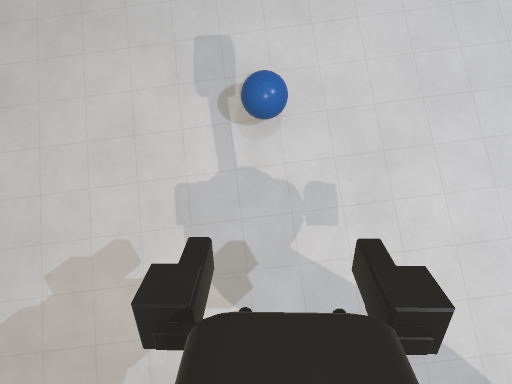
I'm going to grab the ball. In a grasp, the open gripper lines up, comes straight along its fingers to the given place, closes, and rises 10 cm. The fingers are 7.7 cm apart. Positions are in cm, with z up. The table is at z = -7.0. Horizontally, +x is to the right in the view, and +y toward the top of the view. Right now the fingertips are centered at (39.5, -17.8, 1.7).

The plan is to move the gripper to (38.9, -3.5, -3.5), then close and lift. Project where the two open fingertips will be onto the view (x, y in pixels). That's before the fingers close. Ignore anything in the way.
(219, 66) and (316, 65)

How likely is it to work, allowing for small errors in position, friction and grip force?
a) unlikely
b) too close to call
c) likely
b

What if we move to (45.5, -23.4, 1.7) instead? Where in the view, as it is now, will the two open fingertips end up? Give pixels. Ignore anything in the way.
(323, 362) and (474, 365)

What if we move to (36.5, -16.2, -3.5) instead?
(184, 226) and (288, 227)

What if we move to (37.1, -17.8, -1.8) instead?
(186, 250) and (300, 251)

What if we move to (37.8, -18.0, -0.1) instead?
(190, 254) and (315, 255)
